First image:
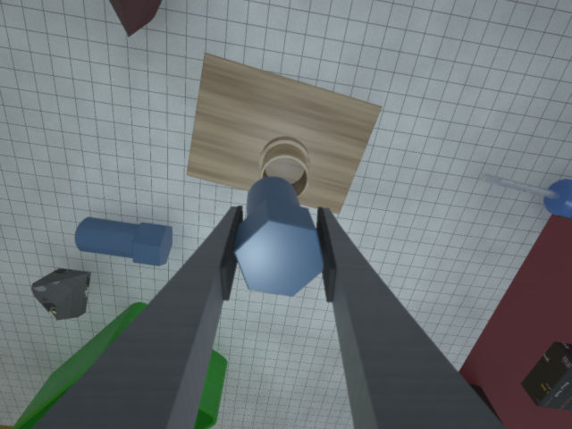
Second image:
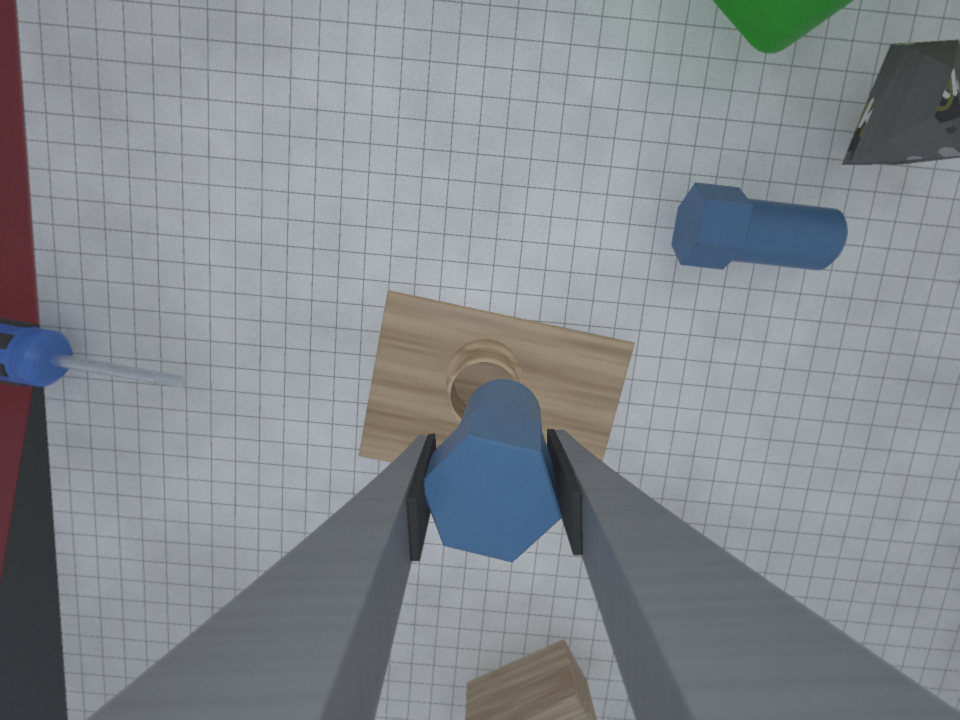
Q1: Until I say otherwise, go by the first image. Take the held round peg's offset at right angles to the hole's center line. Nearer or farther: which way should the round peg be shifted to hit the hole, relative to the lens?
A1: Nearer

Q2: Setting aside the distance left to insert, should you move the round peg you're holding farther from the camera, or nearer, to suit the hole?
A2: Nearer

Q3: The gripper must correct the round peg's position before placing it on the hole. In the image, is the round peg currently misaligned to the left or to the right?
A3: To the left

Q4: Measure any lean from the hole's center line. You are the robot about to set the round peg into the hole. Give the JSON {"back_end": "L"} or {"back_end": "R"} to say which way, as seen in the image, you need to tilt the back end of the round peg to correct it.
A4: {"back_end": "L"}

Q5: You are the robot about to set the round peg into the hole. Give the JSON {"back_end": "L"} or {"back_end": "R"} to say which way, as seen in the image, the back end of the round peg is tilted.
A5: {"back_end": "R"}

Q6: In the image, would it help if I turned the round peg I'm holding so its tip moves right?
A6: Yes

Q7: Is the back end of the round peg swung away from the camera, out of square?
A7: No

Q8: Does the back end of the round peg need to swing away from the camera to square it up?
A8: Yes
